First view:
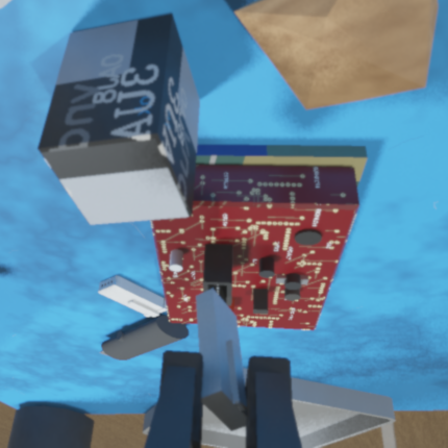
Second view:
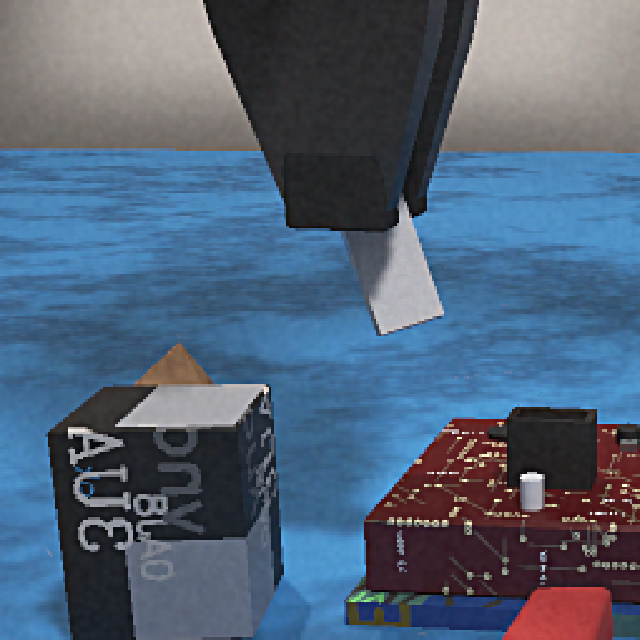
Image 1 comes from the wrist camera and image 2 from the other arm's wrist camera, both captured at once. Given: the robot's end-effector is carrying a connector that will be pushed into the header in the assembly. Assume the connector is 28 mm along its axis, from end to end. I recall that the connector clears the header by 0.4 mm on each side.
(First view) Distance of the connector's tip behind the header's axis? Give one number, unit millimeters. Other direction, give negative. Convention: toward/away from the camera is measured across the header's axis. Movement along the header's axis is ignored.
-24.0
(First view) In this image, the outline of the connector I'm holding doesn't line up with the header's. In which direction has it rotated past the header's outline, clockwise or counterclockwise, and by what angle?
Counterclockwise, 30°.
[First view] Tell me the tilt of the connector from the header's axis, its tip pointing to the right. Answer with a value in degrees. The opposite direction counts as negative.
-5
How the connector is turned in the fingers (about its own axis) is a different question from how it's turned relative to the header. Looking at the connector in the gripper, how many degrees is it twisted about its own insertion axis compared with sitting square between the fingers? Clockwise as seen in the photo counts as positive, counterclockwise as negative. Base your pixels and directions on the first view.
-31°
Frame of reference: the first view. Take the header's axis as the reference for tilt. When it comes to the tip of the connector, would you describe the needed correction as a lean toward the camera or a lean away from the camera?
Toward
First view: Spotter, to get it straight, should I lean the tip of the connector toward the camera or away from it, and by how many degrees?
Toward the camera, 20°
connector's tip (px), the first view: [216, 305]
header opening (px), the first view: [217, 294]
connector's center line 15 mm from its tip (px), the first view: [221, 357]
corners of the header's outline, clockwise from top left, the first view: [207, 284], [227, 285], [226, 303], [208, 302]
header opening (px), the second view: [552, 414]
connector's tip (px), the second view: [411, 326]
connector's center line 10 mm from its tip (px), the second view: [391, 270]
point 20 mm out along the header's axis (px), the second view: [551, 299]
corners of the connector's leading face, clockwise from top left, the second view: [377, 337], [439, 317], [445, 315], [382, 336]
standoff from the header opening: 14.4 mm
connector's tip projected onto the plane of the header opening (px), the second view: [414, 408]
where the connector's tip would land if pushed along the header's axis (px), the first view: [218, 251]
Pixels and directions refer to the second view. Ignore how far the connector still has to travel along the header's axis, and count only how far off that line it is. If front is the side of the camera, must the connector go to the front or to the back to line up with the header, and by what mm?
To the front, 5.9 mm.
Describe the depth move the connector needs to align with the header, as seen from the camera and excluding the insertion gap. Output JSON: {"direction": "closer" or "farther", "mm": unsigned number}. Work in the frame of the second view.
{"direction": "closer", "mm": 5.9}
